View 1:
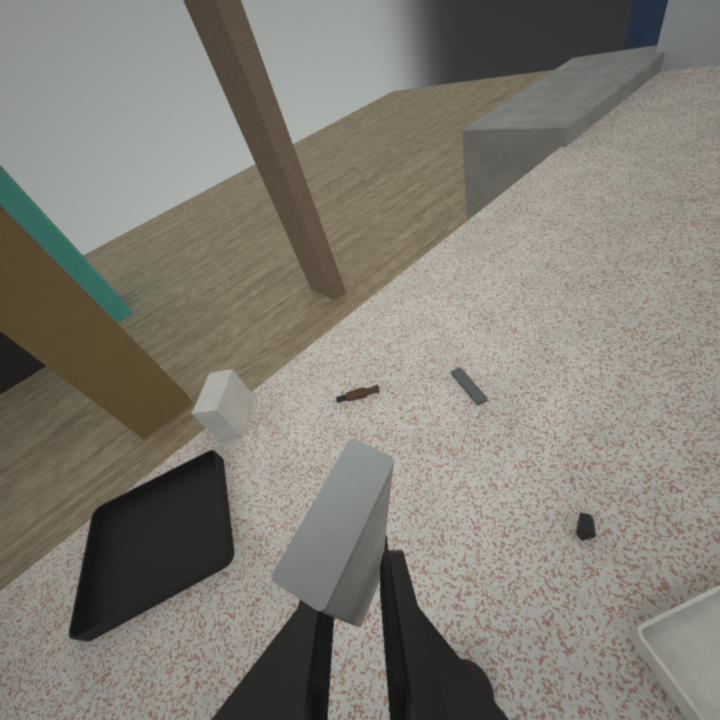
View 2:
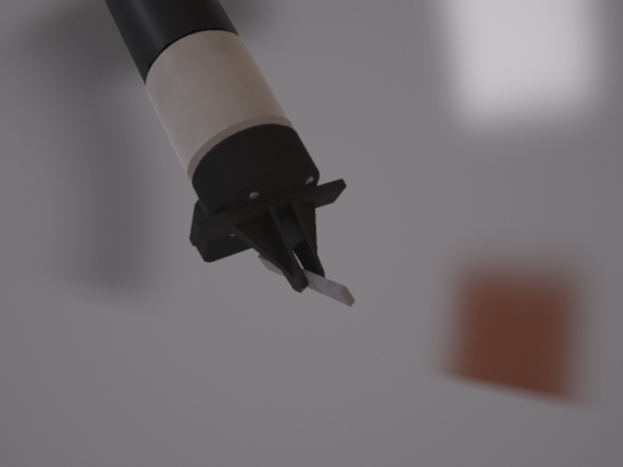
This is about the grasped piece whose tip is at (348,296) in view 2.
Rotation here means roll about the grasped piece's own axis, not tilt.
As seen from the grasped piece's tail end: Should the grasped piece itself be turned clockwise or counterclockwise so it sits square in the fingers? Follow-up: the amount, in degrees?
28° counterclockwise
